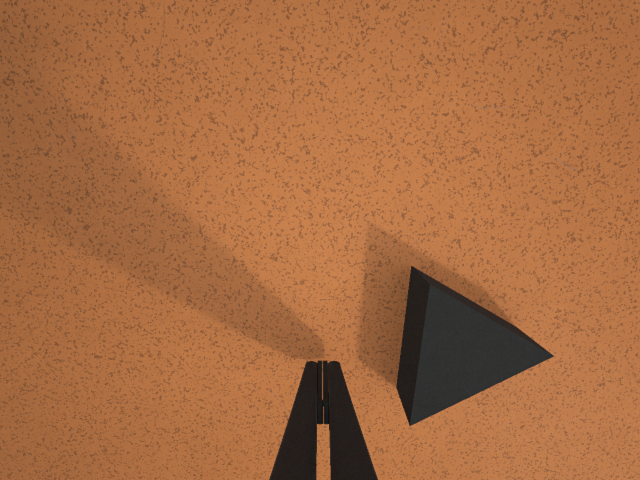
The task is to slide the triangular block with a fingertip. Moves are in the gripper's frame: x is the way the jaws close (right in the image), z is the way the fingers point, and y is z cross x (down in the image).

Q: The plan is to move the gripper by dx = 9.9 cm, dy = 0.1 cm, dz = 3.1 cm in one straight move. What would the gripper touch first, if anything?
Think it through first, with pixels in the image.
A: Path of the gripper's tip: (322, 368) to (487, 335)
Height above the table: 0.7 cm to -2.4 cm
After 2.4 cm, a finger hits the table at (370, 352).
Answer: The table

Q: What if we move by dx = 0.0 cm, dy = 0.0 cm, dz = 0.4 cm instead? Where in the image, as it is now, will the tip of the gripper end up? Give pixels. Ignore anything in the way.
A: (322, 363)

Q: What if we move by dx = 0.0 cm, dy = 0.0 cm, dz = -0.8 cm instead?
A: (322, 380)
